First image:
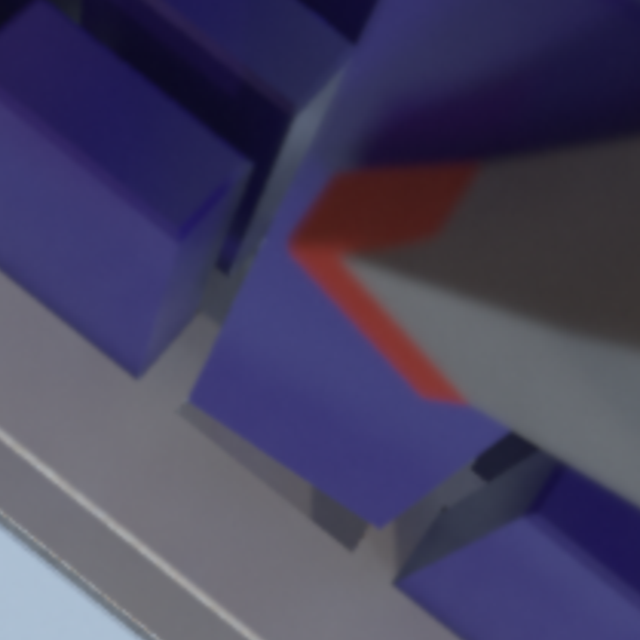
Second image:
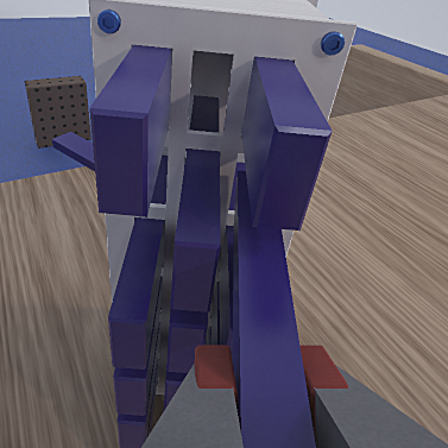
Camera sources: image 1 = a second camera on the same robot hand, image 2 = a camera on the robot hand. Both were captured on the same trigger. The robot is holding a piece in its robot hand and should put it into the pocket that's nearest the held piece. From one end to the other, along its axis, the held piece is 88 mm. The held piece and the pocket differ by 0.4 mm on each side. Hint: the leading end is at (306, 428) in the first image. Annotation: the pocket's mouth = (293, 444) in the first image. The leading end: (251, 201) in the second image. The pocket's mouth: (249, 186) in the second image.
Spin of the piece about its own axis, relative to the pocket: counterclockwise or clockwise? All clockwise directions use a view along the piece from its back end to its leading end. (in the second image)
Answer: Counterclockwise
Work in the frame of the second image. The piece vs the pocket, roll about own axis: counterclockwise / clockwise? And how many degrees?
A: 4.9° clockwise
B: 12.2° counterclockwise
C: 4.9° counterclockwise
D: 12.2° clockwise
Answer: C
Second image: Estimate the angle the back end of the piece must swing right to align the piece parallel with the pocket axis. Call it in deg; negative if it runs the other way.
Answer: 2.2
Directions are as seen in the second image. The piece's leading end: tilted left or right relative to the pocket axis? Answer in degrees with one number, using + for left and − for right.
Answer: -2.2
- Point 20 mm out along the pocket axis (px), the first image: (331, 398)
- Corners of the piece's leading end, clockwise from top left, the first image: (240, 338), (413, 454), (374, 520), (196, 401)
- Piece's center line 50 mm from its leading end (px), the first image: (452, 248)
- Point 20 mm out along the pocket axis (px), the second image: (254, 226)
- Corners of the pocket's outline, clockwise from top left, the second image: (238, 153), (273, 156), (259, 216), (227, 213)
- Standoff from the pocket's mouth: 8 mm
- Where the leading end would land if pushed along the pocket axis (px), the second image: (249, 186)
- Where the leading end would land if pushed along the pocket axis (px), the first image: (292, 445)
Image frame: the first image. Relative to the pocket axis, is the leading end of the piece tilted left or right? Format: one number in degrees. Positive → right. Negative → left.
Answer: -1.1
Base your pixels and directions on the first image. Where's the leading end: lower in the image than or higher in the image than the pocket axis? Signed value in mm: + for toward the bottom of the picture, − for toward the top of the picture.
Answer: 0
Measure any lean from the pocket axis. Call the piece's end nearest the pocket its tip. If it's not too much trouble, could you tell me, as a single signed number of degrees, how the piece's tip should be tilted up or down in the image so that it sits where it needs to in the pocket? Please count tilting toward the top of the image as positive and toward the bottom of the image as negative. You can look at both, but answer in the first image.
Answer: +1.9°
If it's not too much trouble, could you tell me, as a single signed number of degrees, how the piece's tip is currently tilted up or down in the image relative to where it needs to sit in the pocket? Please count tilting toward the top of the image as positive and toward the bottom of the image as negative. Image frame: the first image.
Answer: -1.9°
